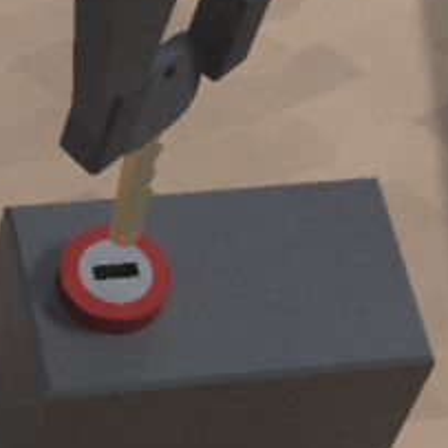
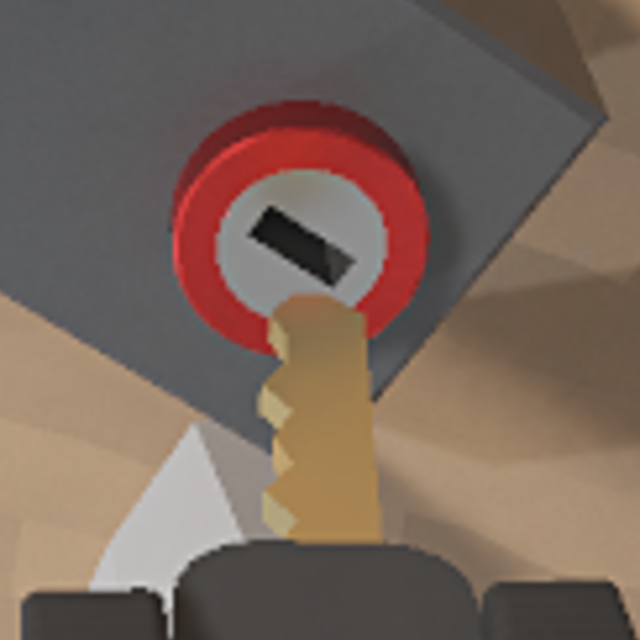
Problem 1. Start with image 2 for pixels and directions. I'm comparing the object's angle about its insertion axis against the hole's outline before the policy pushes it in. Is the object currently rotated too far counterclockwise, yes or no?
Yes.
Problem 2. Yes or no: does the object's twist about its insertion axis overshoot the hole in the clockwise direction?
No
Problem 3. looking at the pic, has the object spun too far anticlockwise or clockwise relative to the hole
anticlockwise
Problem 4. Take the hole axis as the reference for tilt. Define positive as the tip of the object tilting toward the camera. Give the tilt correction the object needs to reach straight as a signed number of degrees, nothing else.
-5
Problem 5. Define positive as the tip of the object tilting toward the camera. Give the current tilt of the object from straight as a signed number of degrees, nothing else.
5
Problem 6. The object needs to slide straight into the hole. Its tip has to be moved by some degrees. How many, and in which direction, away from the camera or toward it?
5 degrees, away from the camera.
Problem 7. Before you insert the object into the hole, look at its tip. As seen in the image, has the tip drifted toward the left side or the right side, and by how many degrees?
The right side, 3 degrees
